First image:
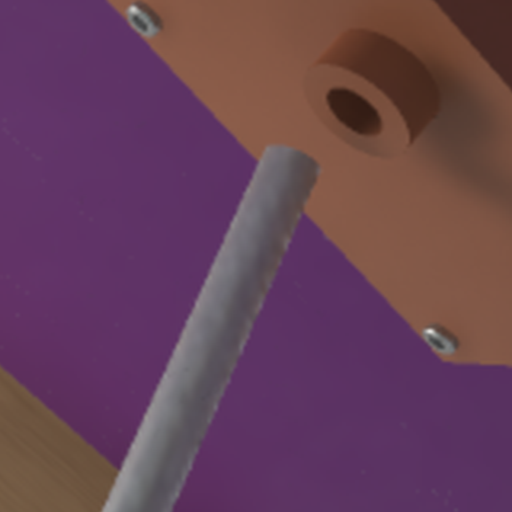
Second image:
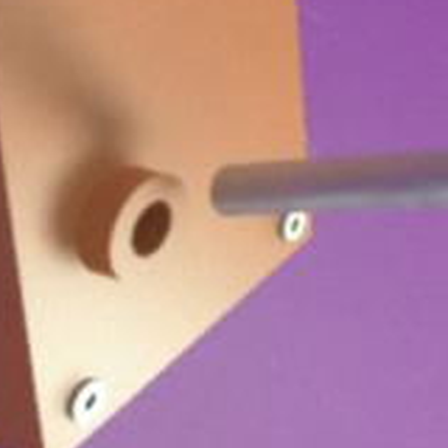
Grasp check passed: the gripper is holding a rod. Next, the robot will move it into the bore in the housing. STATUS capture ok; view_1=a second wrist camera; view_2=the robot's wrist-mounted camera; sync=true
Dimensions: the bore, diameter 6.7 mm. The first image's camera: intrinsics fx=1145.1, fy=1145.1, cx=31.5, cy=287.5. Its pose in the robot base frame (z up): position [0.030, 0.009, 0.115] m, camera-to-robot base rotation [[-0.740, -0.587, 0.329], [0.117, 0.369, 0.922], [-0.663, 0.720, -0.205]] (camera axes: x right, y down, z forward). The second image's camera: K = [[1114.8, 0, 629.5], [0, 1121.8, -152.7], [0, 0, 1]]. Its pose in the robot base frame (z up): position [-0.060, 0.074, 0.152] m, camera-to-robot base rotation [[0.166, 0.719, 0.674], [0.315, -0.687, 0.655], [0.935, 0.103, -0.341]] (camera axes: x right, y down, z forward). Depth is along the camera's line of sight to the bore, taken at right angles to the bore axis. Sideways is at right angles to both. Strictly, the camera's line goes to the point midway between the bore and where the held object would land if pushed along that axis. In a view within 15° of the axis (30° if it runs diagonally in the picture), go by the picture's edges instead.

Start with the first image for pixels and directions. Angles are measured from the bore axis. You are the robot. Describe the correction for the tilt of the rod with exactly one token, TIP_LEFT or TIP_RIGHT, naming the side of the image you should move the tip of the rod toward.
TIP_RIGHT
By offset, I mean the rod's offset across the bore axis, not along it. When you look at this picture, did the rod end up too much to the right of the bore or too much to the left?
left
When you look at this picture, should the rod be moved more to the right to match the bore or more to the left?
right
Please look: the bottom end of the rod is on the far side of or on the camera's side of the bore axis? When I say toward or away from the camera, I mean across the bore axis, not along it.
far side
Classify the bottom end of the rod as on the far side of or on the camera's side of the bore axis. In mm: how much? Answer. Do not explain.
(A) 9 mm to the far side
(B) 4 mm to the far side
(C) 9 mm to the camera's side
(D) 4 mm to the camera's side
A
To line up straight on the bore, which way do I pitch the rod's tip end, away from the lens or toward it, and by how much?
Away from the lens, 3°
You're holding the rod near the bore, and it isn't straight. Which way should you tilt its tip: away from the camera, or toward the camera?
away
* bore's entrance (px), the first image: x=354, y=112
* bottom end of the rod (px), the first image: x=292, y=159
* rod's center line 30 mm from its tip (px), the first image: x=180, y=413
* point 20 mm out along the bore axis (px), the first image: x=229, y=254
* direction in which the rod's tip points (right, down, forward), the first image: [0.43, -0.89, 0.17]
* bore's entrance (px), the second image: x=152, y=228
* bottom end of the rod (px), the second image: x=229, y=190
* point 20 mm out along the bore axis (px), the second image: x=290, y=267
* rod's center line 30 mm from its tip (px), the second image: x=422, y=178
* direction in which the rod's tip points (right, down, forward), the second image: [-0.89, 0.17, 0.42]
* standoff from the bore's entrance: 4 mm
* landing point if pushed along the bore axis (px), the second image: x=203, y=183
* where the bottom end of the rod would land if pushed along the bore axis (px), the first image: x=316, y=133
